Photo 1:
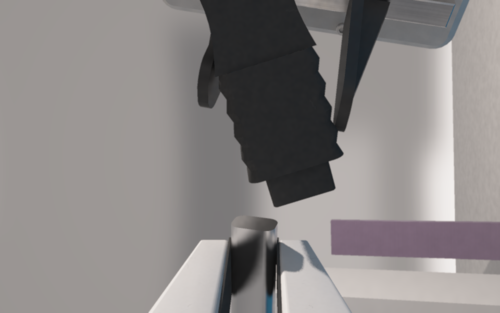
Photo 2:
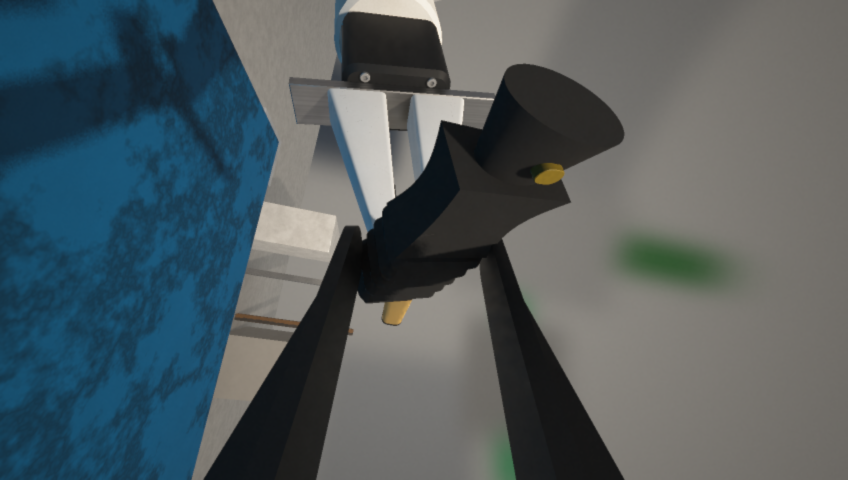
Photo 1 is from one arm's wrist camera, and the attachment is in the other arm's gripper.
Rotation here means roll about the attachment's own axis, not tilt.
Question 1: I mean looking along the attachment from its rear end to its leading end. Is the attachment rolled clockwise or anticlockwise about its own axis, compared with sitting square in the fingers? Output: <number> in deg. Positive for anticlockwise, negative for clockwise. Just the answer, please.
13
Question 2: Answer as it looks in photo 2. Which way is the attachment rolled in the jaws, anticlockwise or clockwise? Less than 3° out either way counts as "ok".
Anticlockwise
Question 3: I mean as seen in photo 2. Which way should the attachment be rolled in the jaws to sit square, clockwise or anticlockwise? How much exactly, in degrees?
Clockwise, 13°
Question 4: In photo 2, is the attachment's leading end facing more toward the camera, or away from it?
Away
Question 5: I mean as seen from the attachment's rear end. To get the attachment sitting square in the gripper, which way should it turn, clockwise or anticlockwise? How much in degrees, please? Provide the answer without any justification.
Clockwise, 13°
